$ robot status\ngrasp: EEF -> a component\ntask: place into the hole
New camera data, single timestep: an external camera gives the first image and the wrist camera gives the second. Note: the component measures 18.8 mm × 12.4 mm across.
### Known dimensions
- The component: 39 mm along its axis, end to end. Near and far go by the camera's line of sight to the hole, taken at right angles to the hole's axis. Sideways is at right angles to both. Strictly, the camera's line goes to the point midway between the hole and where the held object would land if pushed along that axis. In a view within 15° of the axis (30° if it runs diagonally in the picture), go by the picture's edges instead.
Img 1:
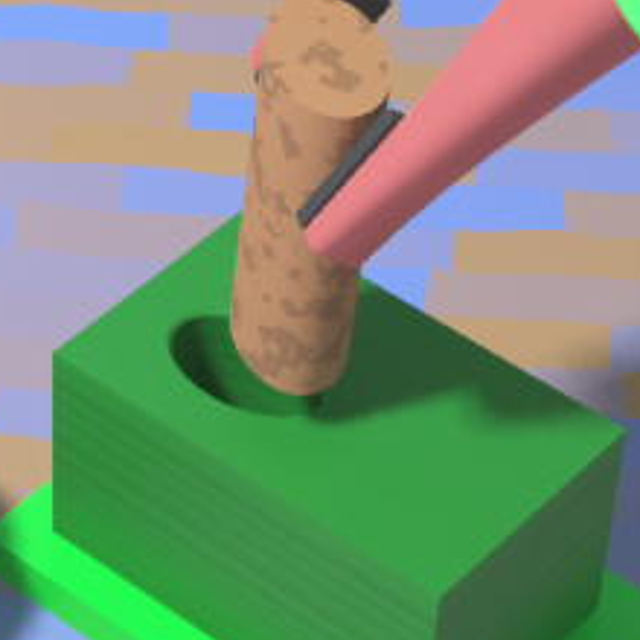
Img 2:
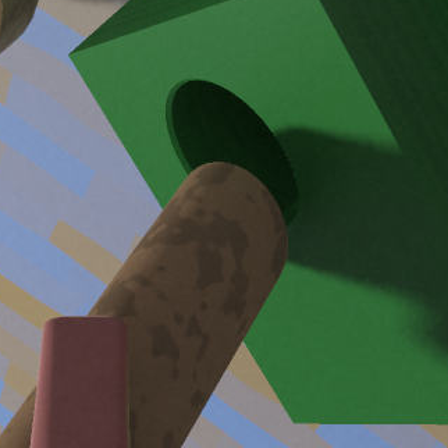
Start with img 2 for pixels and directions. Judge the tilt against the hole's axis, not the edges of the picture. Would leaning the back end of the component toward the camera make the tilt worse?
No
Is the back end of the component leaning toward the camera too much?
No
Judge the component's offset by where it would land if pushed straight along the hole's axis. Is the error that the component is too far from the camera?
Yes
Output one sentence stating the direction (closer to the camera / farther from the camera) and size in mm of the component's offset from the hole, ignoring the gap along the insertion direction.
The component is 1.3 mm farther from the camera.
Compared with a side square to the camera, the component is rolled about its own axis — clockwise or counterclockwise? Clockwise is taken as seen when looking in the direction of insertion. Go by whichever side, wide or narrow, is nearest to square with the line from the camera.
Counterclockwise
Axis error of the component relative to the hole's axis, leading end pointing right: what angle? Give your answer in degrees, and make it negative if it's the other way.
-3
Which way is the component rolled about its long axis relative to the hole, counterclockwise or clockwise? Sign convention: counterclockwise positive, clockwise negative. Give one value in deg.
-38
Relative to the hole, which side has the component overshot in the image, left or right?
Right
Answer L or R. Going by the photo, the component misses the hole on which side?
R
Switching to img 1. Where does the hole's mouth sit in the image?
[247, 361]
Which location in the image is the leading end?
[288, 331]
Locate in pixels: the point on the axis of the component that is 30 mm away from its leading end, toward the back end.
[317, 124]
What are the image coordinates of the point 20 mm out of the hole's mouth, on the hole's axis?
[255, 224]
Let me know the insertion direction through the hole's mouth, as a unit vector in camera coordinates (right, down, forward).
[0.00, 0.77, 0.64]
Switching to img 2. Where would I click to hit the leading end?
[230, 231]
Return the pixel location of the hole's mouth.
[231, 159]
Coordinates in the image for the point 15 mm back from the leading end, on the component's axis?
[159, 340]
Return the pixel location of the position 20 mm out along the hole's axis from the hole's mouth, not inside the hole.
[131, 283]
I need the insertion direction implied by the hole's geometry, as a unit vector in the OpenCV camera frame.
[0.52, -0.49, 0.70]
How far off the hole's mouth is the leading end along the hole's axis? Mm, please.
6.6 mm
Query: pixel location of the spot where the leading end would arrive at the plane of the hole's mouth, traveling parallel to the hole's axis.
[259, 192]
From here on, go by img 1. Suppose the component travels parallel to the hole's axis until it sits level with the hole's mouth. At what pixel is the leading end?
[285, 375]
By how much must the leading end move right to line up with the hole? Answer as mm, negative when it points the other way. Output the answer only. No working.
-4.2
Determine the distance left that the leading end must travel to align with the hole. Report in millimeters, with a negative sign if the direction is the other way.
4.2
